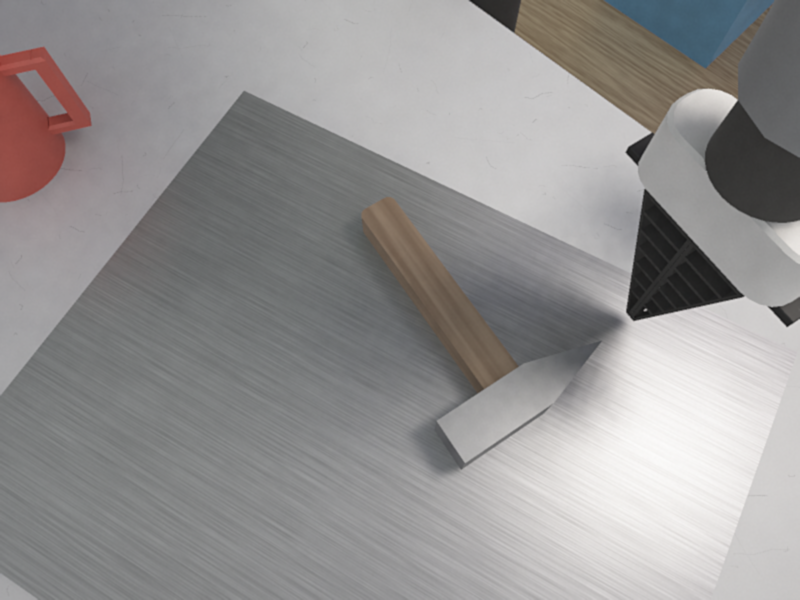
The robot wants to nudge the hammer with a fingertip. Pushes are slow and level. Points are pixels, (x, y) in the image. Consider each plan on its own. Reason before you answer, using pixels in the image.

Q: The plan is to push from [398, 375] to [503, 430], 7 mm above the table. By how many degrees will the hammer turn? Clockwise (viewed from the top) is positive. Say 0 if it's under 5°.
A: Center of mass: [503, 395]
Looking along the push, its line passes 18 mm right of the center of mass.
Pushing on the right turns it counterclockwise.
Answer: -31

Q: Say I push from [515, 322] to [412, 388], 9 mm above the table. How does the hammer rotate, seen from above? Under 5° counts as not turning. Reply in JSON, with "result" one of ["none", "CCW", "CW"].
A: Center of mass: [503, 395]
Looking along the push, its line passes 35 mm right of the center of mass.
Pushing on the right turns it counterclockwise.
Answer: {"result": "CCW"}
